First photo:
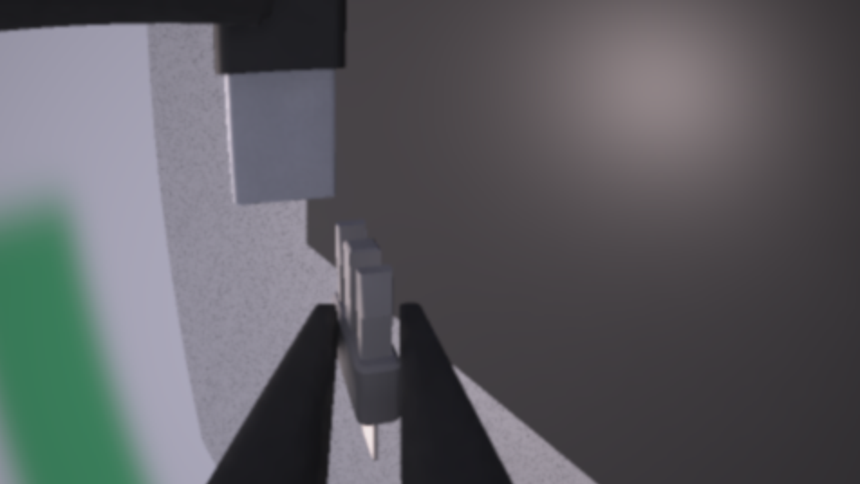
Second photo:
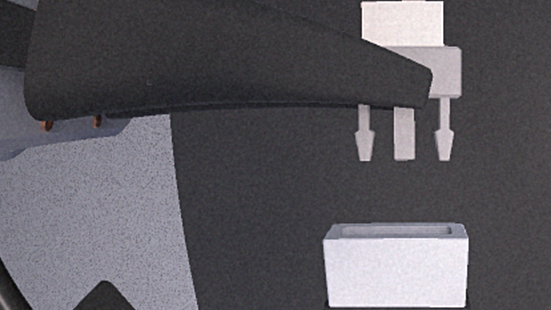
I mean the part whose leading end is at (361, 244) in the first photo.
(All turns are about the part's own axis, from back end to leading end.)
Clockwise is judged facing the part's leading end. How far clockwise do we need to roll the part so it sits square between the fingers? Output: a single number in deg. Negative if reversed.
15
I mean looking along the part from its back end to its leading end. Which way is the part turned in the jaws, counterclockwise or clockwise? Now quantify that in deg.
Clockwise, 15 degrees
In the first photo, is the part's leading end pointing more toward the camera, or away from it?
Toward
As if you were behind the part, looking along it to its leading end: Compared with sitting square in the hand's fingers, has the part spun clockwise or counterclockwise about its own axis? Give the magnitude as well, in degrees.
Clockwise, 15 degrees
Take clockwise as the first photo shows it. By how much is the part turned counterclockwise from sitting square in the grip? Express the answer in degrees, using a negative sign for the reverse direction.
15
